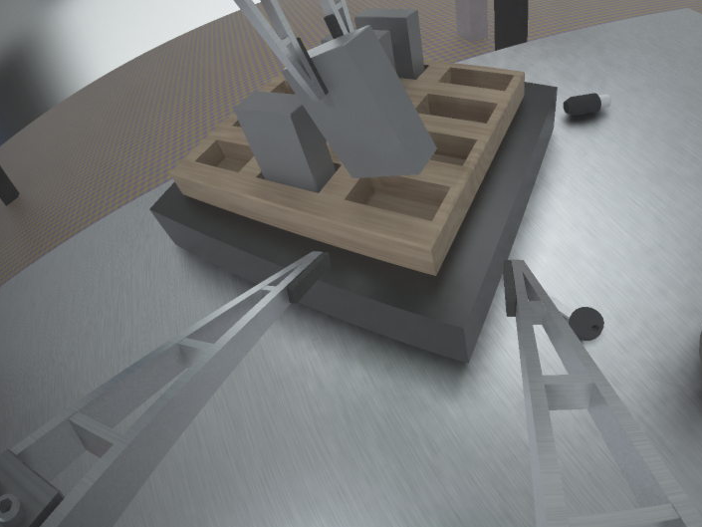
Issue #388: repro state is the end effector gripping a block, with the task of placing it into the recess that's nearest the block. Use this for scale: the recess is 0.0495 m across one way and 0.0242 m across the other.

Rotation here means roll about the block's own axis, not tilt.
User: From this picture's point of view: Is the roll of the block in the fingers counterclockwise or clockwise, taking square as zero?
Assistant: counterclockwise
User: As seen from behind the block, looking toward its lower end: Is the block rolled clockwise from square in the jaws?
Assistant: no
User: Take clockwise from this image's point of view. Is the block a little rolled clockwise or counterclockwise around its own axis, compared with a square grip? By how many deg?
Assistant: counterclockwise, 4.0 degrees
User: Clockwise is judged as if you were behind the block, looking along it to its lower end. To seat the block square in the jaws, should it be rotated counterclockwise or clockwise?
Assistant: clockwise
